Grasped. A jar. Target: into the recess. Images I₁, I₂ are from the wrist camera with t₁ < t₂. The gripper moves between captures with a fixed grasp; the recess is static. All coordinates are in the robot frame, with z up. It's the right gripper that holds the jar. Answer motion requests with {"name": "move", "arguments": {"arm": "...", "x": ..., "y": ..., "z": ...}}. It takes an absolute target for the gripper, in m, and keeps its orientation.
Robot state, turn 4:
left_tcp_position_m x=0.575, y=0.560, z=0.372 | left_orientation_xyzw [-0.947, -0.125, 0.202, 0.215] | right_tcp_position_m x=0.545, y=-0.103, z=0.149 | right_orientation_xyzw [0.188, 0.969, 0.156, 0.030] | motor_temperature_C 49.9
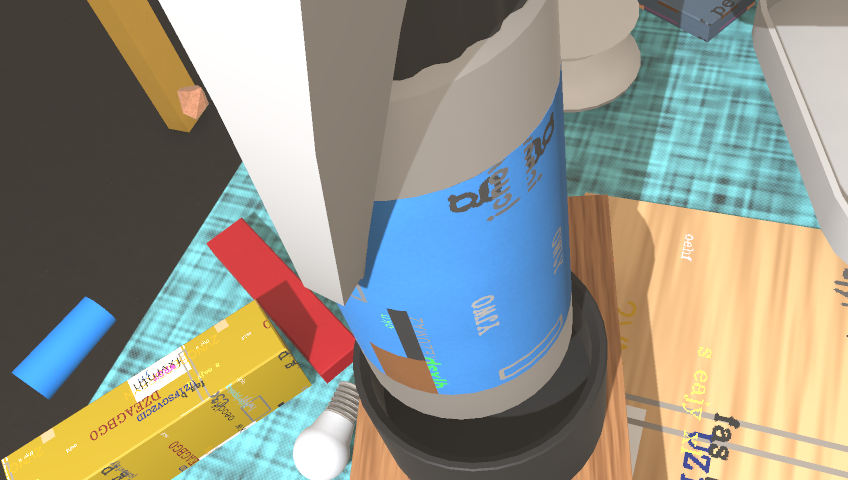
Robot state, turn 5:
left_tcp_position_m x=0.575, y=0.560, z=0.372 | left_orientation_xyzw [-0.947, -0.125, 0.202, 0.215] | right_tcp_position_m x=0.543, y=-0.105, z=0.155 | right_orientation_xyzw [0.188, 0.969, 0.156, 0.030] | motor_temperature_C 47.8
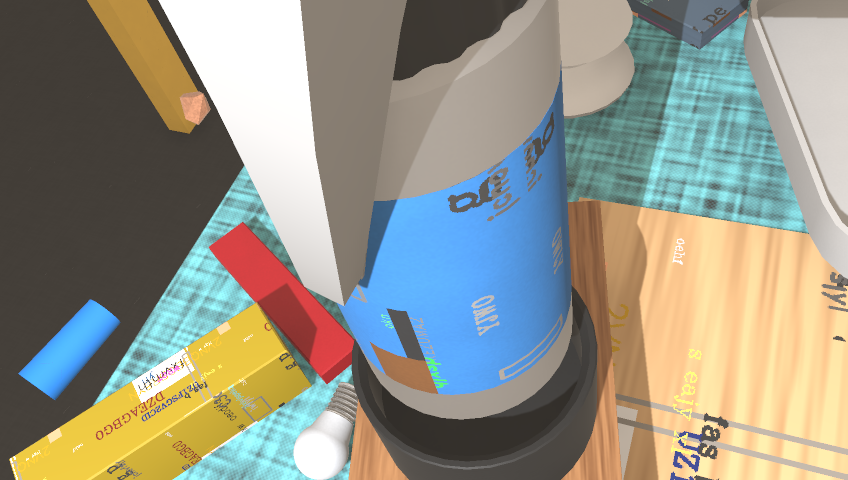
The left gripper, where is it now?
x=0.575, y=0.560, z=0.372
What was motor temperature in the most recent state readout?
47.8 C
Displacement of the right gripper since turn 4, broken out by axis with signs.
x=-0.002, y=-0.002, z=0.006
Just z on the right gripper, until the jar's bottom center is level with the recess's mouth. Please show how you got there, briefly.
Now at x=0.543, y=-0.105, z=0.155
Move by x=0.000, y=0.000, z=-0.010
x: 0.543 + 0.000 = 0.543
y: -0.105 + 0.000 = -0.105
z: 0.155 - 0.010 = 0.145
Answer: {"name": "move", "arguments": {"arm": "right", "x": 0.543, "y": -0.105, "z": 0.145}}
